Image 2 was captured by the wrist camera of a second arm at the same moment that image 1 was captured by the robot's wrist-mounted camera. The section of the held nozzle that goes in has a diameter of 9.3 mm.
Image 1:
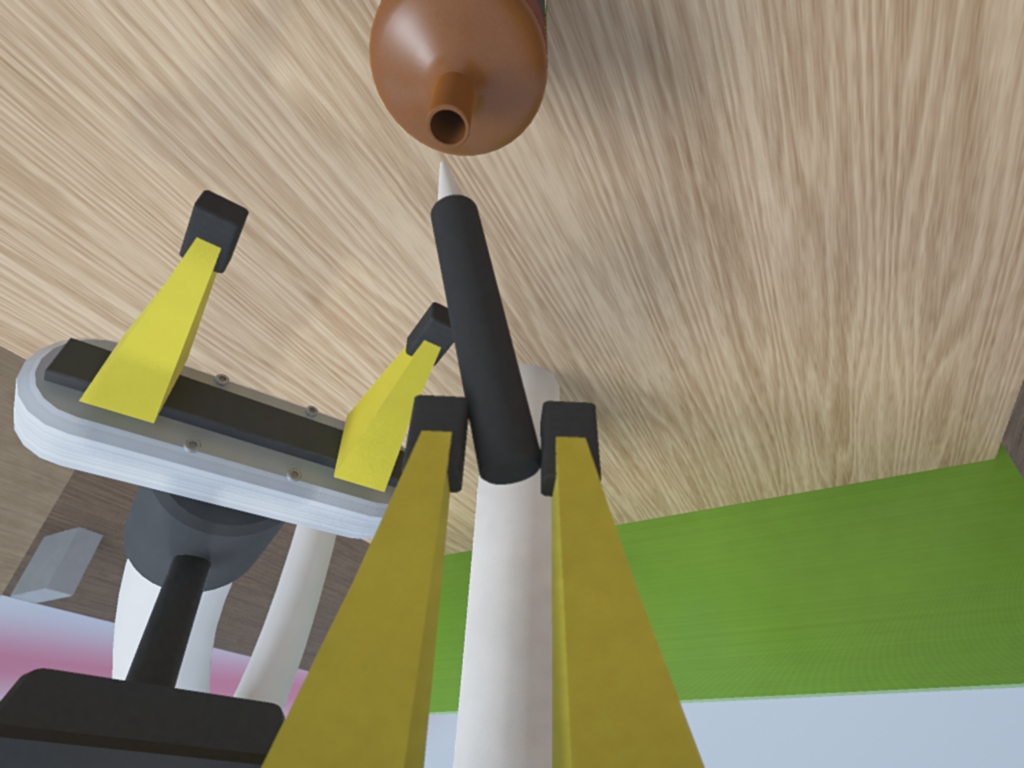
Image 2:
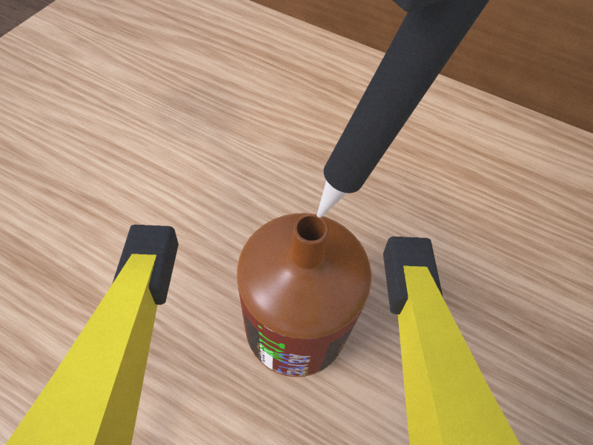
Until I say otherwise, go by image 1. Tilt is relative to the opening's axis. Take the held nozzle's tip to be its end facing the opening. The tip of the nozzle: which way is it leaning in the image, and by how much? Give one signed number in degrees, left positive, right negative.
14°
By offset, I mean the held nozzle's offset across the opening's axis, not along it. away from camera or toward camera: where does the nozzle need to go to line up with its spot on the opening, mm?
toward camera, 3 mm
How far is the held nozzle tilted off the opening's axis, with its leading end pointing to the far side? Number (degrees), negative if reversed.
-1
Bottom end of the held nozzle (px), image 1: x=443, y=163
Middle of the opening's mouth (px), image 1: x=447, y=127
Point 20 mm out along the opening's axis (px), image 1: x=440, y=163
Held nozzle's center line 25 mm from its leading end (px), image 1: x=456, y=221
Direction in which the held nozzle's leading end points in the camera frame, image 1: [-0.21, -0.83, 0.51]
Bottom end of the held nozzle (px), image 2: x=319, y=215
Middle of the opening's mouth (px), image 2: x=311, y=228
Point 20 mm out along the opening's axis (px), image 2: x=315, y=198
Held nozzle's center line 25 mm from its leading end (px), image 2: x=346, y=170
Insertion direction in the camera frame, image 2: [-0.05, 0.51, 0.86]
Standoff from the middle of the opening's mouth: 14 mm
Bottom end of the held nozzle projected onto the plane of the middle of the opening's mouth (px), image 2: x=315, y=235
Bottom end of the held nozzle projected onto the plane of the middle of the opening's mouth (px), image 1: x=448, y=138
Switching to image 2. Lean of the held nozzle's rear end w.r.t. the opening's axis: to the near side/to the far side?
Far side
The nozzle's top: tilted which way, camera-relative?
Away from the camera.
